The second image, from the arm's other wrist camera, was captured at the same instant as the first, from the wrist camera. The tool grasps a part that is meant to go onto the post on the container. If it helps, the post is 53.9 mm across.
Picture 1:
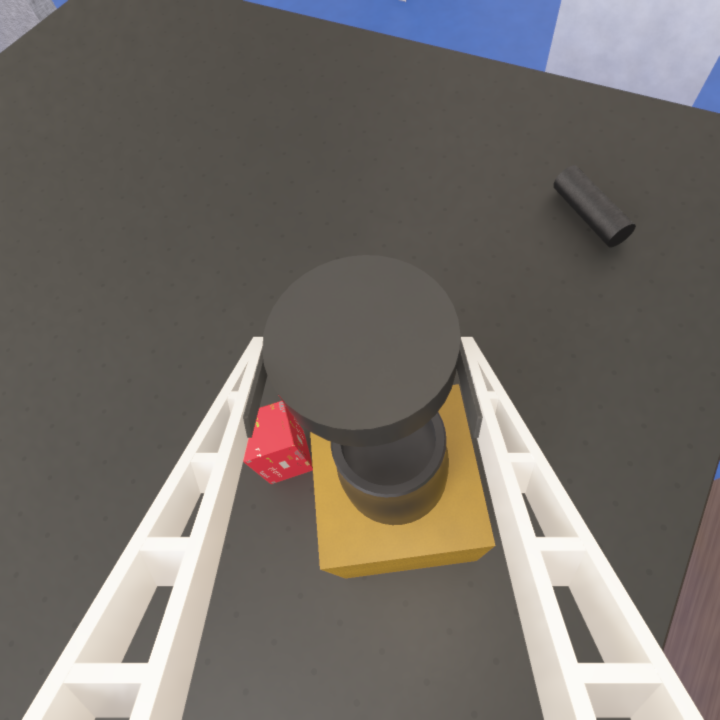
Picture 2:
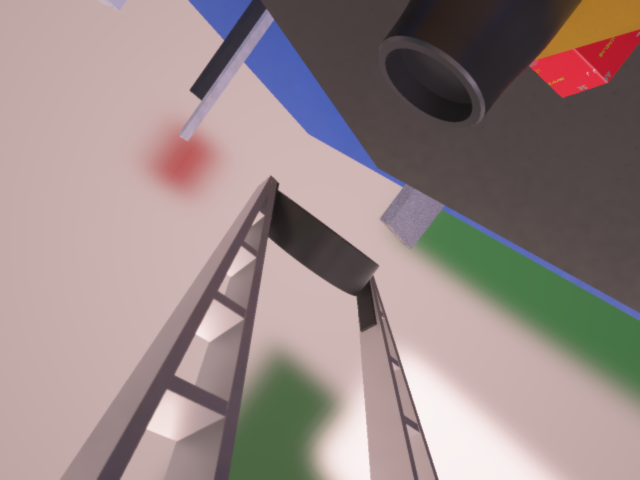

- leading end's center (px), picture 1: (365, 359)
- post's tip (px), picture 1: (387, 437)
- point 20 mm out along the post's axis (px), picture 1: (384, 423)
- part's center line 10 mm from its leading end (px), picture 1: (361, 345)
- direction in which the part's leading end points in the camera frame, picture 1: [0.11, 0.45, 0.89]
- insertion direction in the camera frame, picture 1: [0.11, 0.45, 0.89]
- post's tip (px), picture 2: (426, 88)
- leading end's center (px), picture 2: (326, 225)
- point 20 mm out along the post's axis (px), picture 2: (398, 126)
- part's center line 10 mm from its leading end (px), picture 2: (313, 243)
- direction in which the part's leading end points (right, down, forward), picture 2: [0.60, -0.80, -0.05]
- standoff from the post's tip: 73.7 mm
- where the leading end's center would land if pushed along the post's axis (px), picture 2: (425, 93)
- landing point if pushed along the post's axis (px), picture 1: (381, 429)
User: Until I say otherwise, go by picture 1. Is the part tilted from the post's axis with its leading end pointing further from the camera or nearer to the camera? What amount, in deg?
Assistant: 0.0°
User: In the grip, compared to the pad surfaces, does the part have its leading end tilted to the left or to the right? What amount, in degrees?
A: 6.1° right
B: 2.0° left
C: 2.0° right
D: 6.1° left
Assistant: A
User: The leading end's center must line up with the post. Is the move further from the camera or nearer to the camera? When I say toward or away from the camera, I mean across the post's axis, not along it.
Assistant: nearer
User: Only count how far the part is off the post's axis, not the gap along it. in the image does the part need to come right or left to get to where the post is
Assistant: right
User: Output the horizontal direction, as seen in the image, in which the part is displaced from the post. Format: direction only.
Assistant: left
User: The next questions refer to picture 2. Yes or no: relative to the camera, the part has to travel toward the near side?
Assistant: Yes
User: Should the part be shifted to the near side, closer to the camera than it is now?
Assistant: Yes
